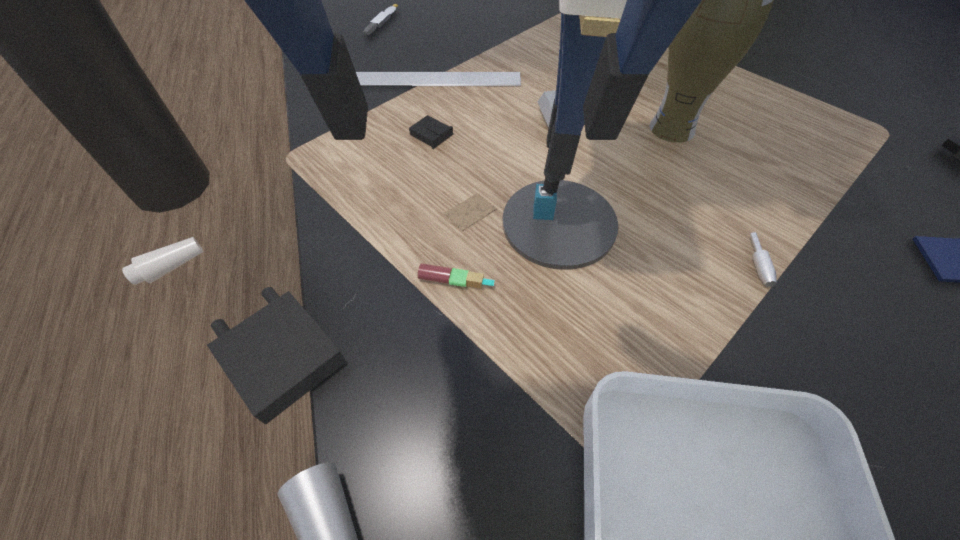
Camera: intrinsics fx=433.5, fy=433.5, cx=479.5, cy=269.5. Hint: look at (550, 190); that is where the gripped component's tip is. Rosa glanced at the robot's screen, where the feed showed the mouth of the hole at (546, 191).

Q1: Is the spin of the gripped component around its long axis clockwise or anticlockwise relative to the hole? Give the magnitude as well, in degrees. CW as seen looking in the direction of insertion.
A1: Can't tell exactly from this view: somewhere between 9° anticlockwise and 37° anticlockwise. A closer look or another angle would help.
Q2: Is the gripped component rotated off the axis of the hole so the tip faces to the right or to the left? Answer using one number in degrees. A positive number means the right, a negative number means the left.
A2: -3
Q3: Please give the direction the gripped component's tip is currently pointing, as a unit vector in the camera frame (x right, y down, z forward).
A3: [-0.04, 0.59, 0.81]
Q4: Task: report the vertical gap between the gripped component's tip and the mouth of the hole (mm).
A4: 1.1
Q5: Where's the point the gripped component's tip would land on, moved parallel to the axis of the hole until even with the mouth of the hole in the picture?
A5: (550, 191)
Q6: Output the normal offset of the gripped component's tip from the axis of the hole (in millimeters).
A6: 2.5
